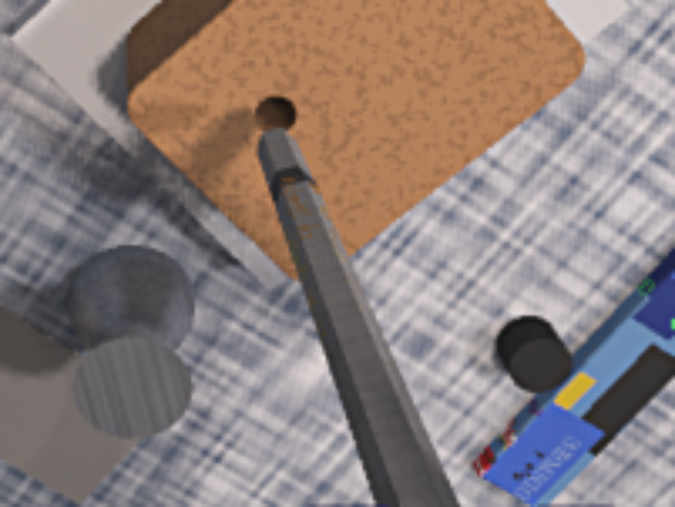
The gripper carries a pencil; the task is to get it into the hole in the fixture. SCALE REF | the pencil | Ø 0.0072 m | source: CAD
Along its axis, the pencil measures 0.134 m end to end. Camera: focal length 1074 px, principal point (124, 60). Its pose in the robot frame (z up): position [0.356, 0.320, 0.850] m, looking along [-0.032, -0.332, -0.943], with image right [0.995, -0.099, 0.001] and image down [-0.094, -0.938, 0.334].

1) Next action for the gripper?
Tilt the pencil's tail end 3 degrees away from the camera, pivoting on its leading end. Shift the pencil 1.9 mm right and 4.1 mm away from the camera. Then slide it straight in.

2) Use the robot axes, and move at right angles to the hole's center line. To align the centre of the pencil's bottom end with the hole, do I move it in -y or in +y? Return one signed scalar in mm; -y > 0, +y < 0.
3.5

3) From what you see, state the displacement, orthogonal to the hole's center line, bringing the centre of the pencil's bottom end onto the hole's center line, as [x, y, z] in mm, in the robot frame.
[2.9, -3.5, 0.0]

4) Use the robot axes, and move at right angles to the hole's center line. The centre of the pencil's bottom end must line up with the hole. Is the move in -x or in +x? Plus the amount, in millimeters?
+x, 2.9 mm
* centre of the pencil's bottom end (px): (268, 125)
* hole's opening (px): (275, 115)
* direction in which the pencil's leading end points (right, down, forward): [-0.01, -0.28, 0.96]
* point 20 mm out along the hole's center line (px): (291, 159)
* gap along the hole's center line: 12.5 mm
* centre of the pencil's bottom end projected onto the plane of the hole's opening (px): (259, 99)
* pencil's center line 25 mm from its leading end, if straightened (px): (288, 187)
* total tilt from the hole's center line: 3 degrees
